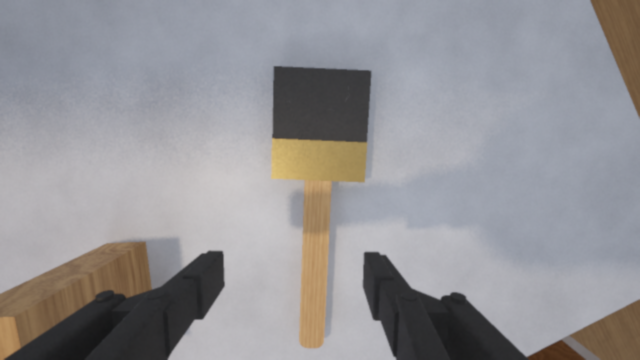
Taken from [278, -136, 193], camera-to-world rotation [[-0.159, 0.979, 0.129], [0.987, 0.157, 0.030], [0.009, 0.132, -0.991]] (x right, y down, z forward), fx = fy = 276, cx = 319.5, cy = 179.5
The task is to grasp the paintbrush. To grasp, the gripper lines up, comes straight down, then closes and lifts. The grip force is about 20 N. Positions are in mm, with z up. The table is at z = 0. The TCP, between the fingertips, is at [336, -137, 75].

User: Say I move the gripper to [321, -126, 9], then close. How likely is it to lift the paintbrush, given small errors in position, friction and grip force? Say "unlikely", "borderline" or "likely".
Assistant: borderline

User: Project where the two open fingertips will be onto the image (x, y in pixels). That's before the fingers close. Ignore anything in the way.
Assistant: [275, 207] and [367, 208]
